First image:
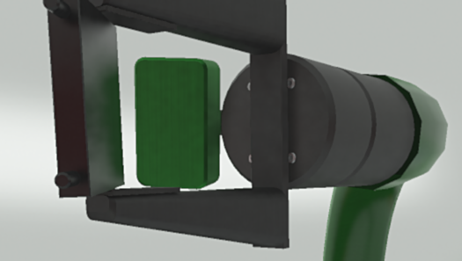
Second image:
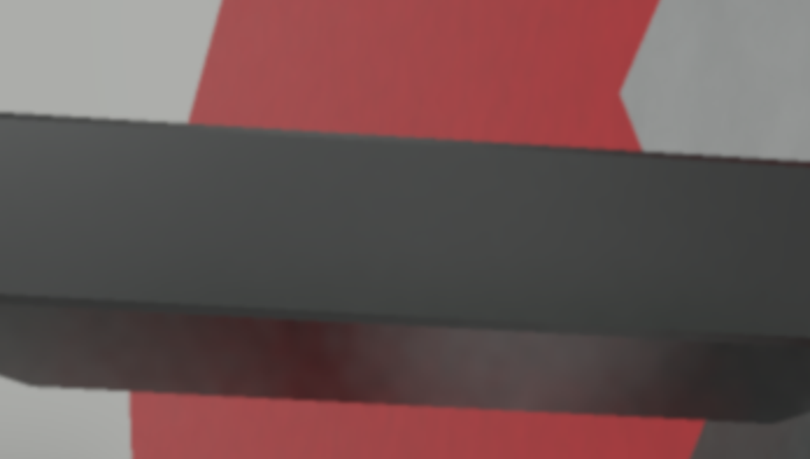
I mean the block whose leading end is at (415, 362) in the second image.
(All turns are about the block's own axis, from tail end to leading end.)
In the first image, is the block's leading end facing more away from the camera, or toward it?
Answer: Toward

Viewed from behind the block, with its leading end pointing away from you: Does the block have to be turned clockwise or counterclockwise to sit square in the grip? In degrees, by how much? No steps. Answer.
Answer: 1.1° counterclockwise
